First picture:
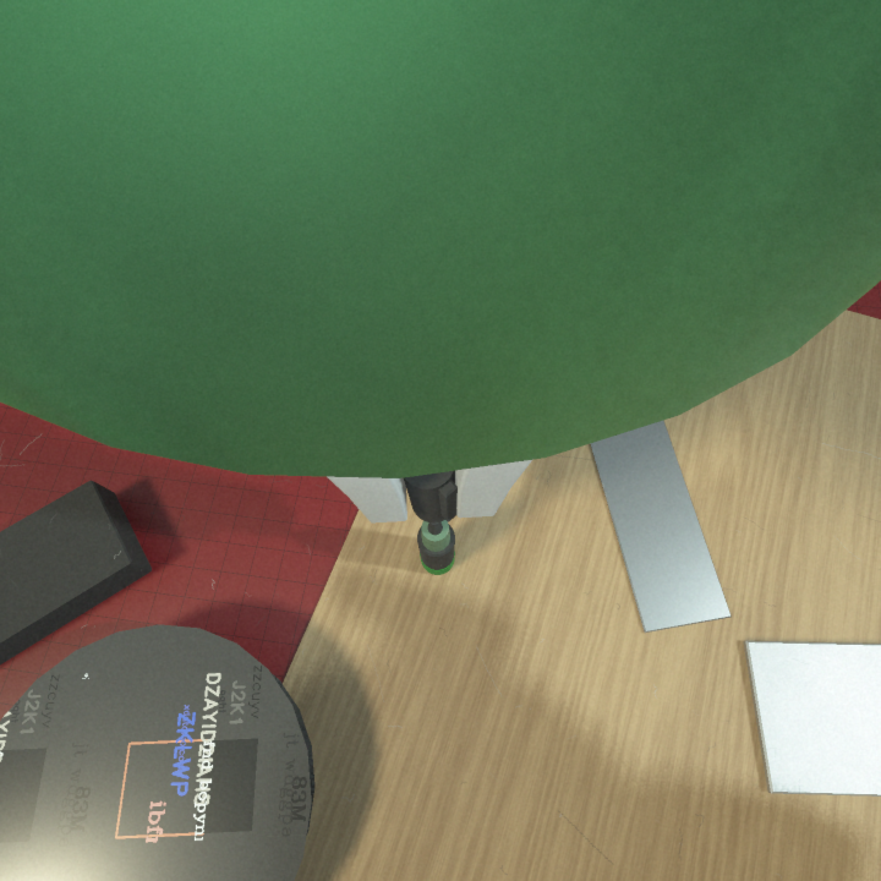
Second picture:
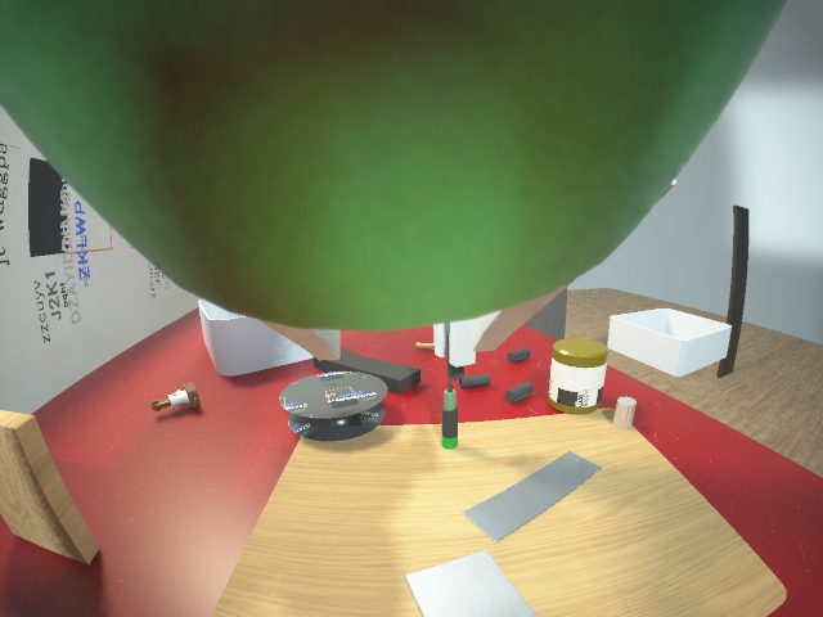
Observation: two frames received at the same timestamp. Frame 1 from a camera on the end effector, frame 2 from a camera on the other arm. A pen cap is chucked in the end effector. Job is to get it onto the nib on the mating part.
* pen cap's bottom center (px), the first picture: (433, 501)
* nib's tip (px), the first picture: (434, 520)
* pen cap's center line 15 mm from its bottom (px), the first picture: (430, 484)
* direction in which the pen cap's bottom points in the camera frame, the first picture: [0.04, 0.37, 0.93]
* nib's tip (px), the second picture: (450, 380)
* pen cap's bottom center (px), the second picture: (455, 376)
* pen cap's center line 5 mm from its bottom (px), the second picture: (455, 369)
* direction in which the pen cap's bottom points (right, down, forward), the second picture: [0.05, 0.98, 0.18]
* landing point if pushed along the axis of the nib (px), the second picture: (455, 379)
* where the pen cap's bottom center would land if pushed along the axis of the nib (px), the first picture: (433, 503)
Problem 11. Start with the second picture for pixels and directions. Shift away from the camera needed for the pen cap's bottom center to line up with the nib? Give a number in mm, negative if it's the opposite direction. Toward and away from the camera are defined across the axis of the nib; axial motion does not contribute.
-2.2
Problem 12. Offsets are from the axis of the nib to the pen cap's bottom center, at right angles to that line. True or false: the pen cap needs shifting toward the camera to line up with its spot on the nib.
True
